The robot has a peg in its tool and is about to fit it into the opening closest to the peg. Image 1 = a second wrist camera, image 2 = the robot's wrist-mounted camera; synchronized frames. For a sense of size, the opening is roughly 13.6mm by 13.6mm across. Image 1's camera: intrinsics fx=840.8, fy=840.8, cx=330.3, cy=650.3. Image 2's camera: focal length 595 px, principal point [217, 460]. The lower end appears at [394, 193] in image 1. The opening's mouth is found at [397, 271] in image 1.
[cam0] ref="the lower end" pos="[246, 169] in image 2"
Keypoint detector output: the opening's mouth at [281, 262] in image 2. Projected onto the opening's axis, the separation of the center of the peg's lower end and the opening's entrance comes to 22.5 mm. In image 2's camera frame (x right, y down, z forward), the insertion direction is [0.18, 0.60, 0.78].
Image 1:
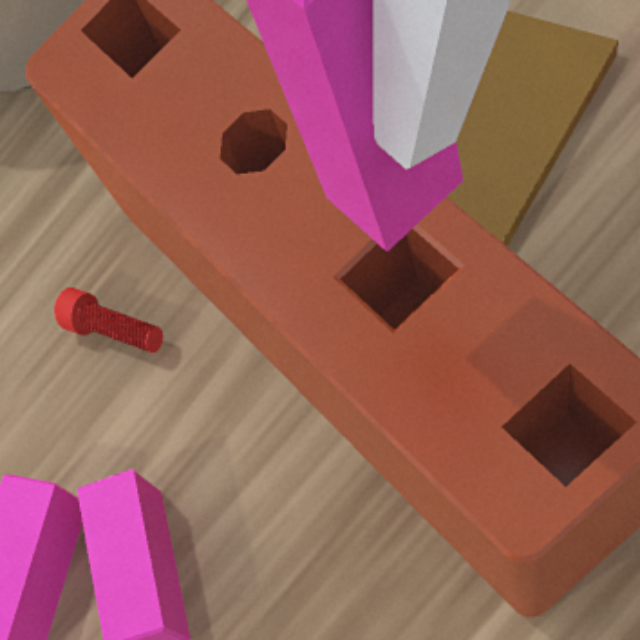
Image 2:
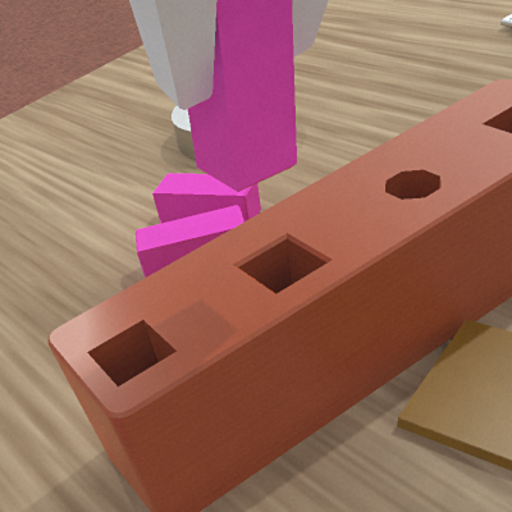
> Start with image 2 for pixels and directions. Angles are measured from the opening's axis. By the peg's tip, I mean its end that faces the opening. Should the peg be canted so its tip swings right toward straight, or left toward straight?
Right

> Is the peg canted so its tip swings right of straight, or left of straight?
Left
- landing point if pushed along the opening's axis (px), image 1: [420, 291]

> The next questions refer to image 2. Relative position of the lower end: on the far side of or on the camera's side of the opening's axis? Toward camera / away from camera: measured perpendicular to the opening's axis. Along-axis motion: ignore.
camera's side
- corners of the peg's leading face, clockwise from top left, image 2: [202, 170], [253, 148], [292, 167], [238, 192]
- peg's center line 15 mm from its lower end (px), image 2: [237, 75]

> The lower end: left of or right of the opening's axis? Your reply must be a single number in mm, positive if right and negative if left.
-4.4
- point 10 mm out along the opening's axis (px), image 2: [276, 219]
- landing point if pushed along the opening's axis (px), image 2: [261, 274]
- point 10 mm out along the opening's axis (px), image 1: [385, 230]
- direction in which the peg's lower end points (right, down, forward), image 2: [0.13, 0.63, 0.77]
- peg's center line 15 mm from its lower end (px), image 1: [366, 99]

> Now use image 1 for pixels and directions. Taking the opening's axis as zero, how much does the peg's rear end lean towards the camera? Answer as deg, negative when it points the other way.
-3
